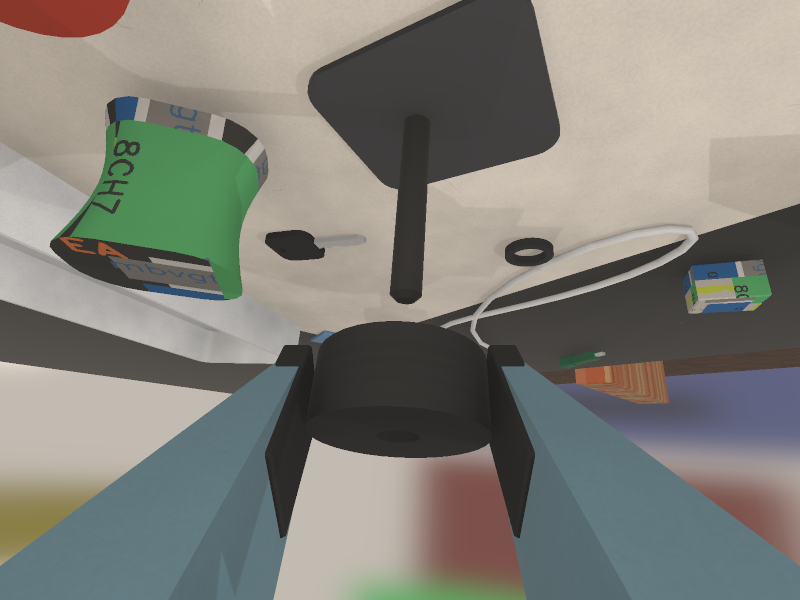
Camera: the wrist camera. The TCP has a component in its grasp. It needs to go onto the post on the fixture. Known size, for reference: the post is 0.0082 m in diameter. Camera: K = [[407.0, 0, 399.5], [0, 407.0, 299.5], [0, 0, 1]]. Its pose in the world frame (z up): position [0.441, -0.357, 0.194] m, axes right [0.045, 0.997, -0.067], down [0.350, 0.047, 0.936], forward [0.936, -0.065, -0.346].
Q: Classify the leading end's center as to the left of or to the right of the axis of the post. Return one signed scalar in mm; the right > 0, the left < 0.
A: +0.2
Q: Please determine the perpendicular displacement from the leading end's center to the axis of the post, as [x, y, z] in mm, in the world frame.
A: [-3.2, 0.0, 0.0]
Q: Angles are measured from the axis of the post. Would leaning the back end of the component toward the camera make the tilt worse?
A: Yes
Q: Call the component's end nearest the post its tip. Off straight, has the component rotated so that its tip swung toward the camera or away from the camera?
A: Away from the camera
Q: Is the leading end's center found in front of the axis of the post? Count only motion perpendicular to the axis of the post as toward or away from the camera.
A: no
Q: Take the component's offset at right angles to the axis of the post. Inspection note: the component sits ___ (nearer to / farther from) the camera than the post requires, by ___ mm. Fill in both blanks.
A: Farther from, 3.2 mm
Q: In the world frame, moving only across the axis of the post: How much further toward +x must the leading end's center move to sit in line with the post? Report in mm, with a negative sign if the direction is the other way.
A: -3.2
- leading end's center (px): [401, 362]
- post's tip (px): [405, 300]
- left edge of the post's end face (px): [395, 300]
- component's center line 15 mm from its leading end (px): [398, 423]
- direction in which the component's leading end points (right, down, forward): [0.05, -0.84, 0.55]
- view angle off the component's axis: 65°
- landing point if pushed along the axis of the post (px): [405, 305]
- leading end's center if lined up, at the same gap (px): [401, 359]
